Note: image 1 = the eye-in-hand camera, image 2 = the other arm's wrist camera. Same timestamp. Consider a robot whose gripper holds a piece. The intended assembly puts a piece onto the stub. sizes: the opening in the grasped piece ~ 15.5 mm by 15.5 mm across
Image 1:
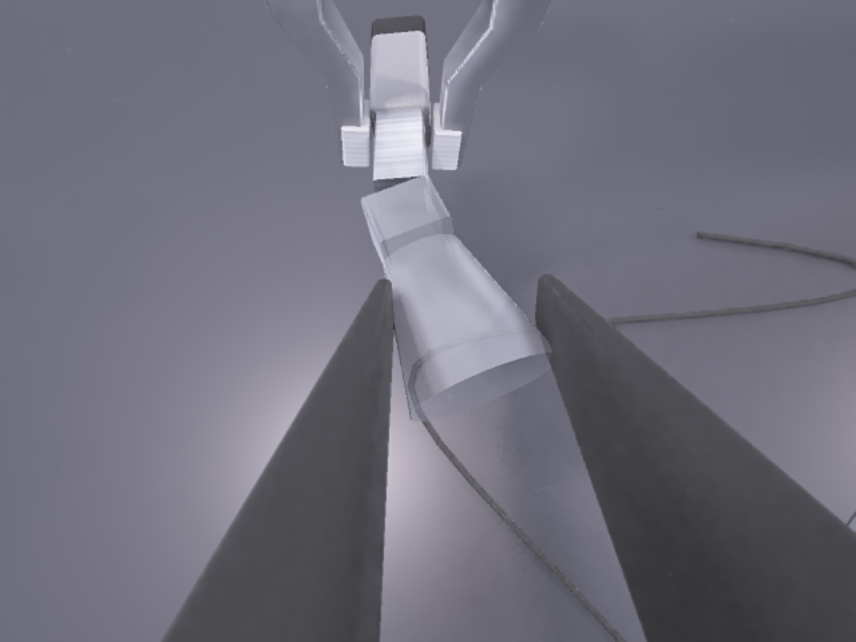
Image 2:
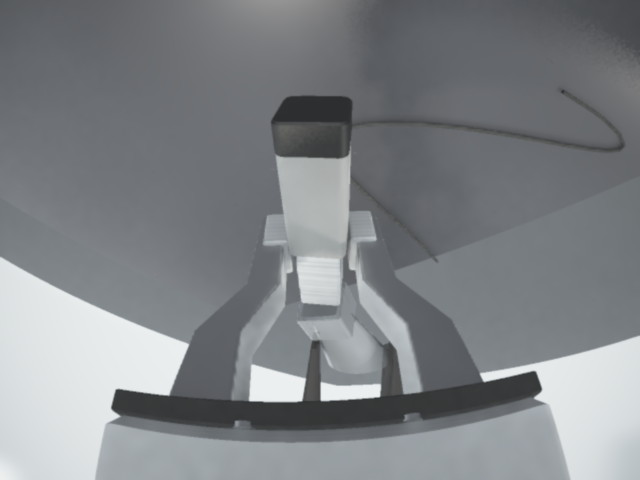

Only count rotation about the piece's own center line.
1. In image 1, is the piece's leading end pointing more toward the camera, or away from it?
away

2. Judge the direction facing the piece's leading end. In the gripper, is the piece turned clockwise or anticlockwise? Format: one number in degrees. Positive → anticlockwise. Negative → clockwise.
-6

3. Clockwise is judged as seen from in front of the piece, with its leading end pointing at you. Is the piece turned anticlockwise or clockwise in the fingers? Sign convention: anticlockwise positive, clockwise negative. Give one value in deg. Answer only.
-6

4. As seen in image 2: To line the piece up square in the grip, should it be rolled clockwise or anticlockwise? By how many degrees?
6 degrees anticlockwise
